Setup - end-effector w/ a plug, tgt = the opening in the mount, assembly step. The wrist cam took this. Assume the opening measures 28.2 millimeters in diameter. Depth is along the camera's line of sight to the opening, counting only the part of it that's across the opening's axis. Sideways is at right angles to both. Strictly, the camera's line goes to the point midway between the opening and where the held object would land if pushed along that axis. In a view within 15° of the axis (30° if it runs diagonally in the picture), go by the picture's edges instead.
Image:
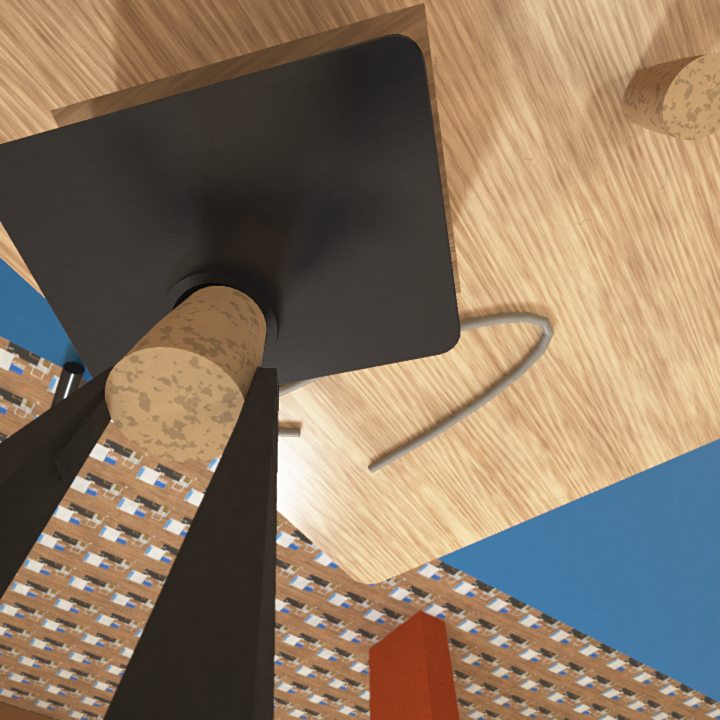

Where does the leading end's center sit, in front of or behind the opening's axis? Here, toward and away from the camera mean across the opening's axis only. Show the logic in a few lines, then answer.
Leading end at (223, 326), opening at (219, 328)
Gap along the axis ≈ 5.7 mm
Pushed straight in, it lands at (228, 317)
Its miss has a component of 13.8 px toward the viewer
Scale that way ≈ 2.96 px/mm
Offset = 13.8 / 2.96 = 4.7 mm
Answer: In front
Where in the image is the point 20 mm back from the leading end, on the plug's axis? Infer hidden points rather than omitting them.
(203, 361)
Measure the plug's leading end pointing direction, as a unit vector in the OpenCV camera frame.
[0.02, -0.50, 0.86]
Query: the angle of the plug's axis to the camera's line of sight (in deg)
30°
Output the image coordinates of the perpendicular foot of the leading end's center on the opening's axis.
(214, 336)
